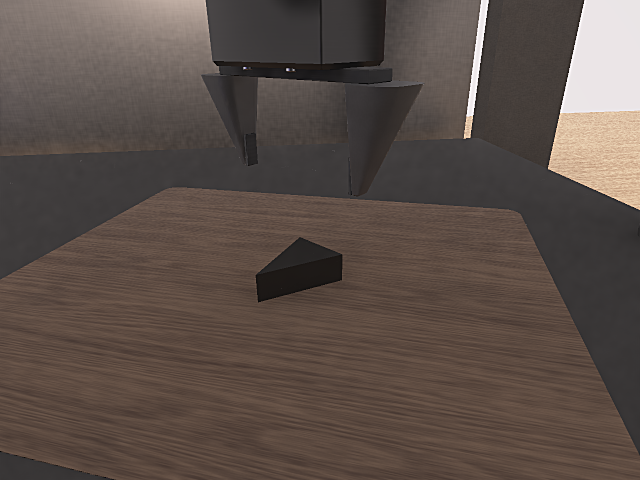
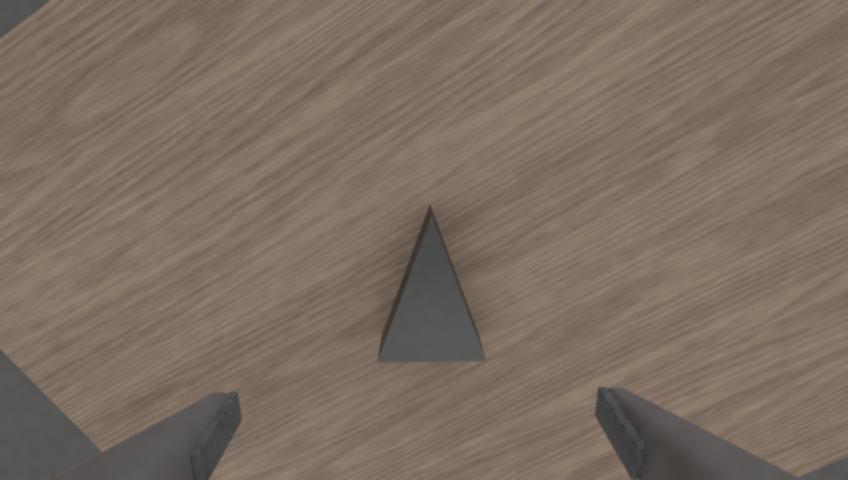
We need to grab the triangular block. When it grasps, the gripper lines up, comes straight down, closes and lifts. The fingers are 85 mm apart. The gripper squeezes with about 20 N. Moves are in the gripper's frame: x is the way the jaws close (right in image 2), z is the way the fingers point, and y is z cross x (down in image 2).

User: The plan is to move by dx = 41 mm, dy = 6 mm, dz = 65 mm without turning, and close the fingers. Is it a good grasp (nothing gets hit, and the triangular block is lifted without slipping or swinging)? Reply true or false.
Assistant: false

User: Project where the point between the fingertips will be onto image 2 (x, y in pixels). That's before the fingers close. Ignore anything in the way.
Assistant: [524, 305]
